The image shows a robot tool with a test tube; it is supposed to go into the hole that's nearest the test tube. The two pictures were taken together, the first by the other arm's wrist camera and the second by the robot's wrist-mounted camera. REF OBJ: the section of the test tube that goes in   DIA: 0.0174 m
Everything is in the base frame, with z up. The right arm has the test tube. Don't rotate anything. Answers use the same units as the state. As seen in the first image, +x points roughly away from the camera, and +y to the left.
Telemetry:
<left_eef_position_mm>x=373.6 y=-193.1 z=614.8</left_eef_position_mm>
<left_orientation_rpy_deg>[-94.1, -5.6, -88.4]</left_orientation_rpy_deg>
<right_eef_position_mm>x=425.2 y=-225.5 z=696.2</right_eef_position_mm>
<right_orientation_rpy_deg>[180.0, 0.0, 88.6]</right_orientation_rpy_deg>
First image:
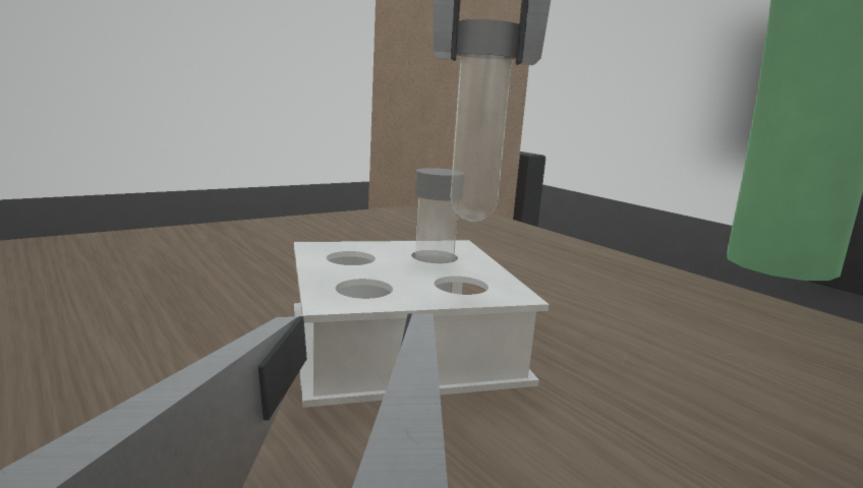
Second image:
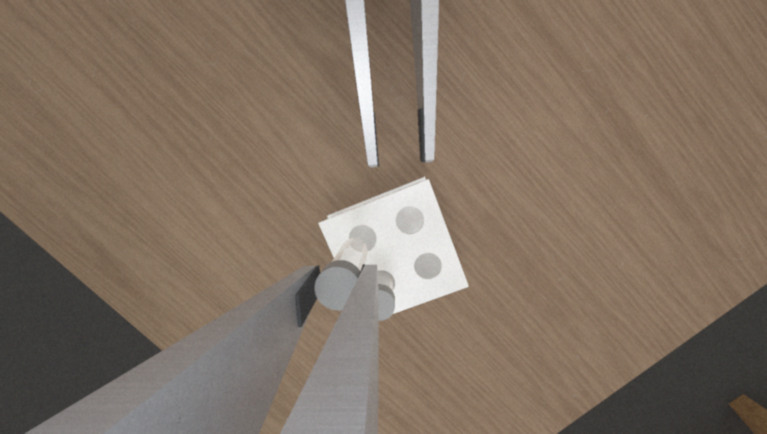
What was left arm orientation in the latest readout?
[-94.1, -5.6, -88.4]
